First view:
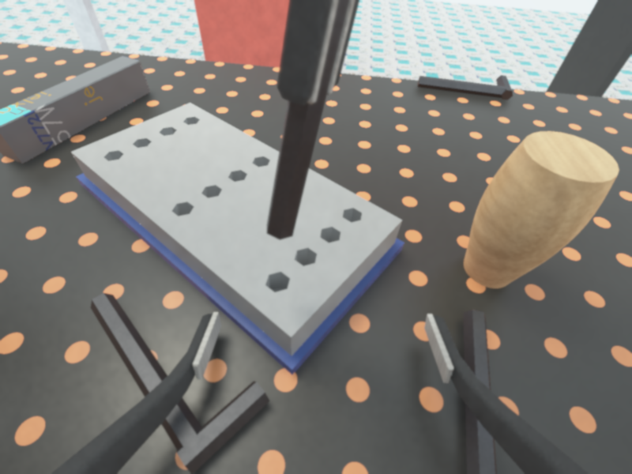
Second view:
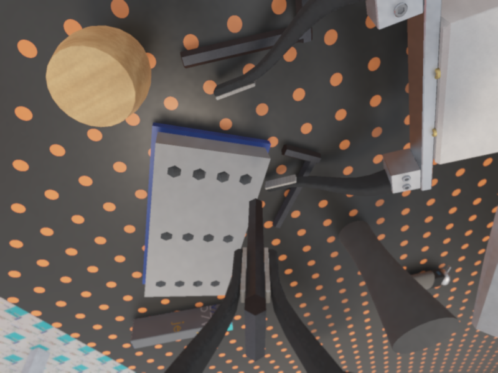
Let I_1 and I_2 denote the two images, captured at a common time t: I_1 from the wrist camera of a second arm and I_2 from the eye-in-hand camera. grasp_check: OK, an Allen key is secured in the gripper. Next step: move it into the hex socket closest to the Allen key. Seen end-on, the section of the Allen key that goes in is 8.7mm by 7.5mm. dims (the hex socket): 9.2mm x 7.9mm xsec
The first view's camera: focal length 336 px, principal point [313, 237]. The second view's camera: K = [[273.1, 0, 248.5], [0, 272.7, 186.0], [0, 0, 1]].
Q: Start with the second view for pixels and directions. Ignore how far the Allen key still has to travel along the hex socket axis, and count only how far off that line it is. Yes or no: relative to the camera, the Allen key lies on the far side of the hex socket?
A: No
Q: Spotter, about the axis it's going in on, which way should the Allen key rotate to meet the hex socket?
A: Clockwise
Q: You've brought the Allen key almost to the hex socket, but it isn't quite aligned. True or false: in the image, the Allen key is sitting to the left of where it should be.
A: False
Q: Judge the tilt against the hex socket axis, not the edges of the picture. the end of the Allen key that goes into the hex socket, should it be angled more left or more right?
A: left
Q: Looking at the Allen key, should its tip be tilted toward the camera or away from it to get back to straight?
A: toward
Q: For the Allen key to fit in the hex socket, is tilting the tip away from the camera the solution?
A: No
